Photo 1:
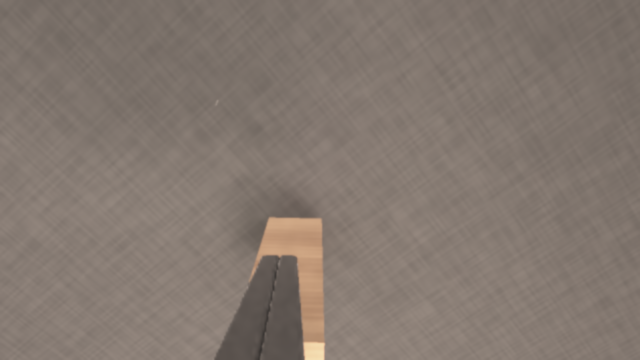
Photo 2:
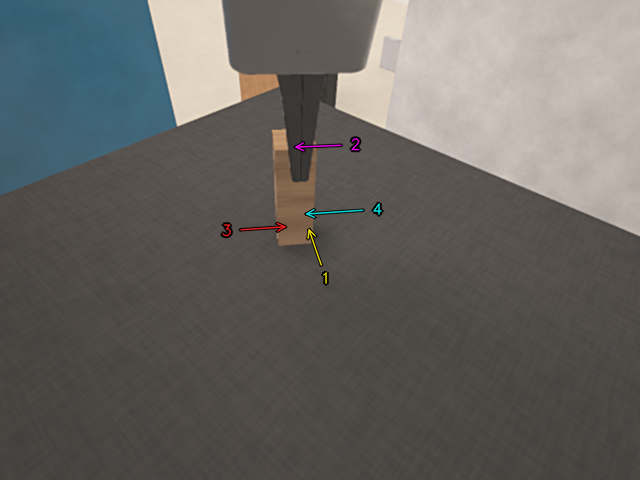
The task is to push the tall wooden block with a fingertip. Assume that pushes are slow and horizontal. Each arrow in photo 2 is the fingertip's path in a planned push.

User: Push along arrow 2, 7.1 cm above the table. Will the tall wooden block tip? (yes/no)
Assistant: yes
